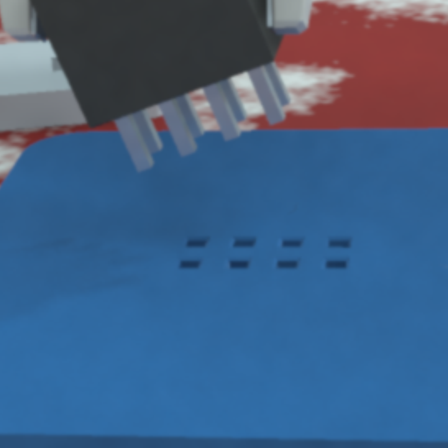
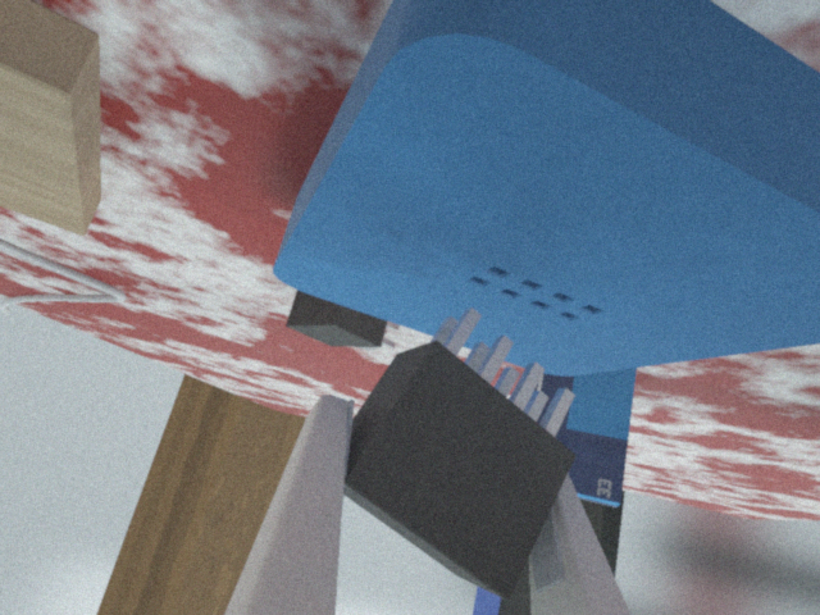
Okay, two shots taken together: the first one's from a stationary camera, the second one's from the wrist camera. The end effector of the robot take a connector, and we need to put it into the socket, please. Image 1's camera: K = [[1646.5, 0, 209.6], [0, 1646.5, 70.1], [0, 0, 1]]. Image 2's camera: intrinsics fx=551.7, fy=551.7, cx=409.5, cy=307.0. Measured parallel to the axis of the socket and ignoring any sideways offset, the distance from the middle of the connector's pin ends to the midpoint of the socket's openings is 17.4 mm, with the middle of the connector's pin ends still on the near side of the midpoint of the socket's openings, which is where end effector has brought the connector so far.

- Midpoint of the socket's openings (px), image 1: [264, 252]
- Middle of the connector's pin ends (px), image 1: [215, 135]
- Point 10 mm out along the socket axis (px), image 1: [261, 196]
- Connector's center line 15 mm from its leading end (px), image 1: [179, 55]
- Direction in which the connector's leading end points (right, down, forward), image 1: [0.39, 0.89, 0.23]
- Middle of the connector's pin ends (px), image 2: [509, 355]
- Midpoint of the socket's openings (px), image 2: [534, 295]
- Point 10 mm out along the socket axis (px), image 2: [527, 338]
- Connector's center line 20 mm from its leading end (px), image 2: [458, 445]
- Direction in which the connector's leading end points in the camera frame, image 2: [0.52, -0.75, 0.40]
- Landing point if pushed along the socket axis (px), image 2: [524, 273]
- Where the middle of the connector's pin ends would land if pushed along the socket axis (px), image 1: [220, 230]
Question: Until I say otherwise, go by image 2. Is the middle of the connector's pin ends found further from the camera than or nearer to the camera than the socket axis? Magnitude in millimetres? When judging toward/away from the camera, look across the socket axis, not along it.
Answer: 11 mm nearer
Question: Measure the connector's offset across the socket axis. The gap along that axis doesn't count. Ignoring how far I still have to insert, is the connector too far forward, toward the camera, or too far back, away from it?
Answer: It's too far forward.
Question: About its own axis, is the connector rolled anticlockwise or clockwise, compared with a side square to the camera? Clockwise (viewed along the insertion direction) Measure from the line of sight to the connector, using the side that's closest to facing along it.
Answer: Clockwise
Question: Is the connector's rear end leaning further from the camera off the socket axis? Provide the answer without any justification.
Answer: No
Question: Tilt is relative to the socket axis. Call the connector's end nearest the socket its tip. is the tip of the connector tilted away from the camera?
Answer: yes
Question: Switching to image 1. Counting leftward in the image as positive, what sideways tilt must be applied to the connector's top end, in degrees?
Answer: -20°
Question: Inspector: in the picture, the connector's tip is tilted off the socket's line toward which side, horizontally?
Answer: Right
